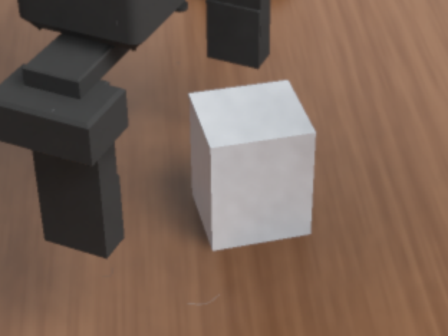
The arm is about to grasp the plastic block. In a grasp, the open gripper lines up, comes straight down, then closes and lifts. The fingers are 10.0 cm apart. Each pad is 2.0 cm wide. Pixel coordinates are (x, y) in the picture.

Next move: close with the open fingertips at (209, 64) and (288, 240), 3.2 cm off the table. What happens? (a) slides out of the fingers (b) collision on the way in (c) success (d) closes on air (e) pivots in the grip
c
